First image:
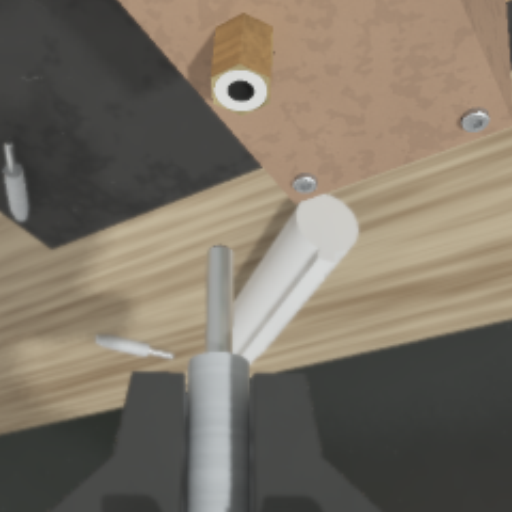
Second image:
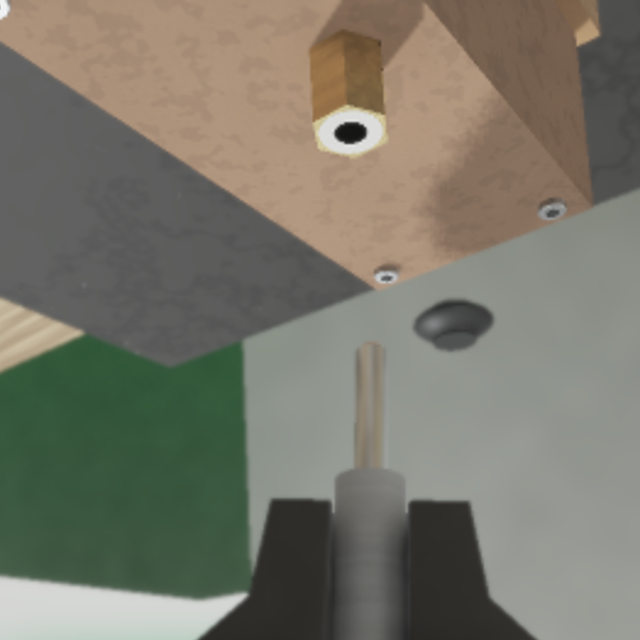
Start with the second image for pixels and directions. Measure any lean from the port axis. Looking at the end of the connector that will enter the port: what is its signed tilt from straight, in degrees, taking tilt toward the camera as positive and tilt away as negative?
-6°
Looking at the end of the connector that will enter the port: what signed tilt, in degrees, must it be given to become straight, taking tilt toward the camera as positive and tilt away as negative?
6°
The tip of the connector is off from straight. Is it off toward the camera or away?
away
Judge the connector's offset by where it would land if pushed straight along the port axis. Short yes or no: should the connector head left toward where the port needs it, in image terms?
Yes
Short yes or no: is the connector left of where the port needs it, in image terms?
No
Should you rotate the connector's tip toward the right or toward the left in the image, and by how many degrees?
Toward the left, 4°
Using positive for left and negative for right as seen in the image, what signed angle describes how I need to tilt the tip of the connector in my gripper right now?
4°
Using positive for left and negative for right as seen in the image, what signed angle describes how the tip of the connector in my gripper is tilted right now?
-4°
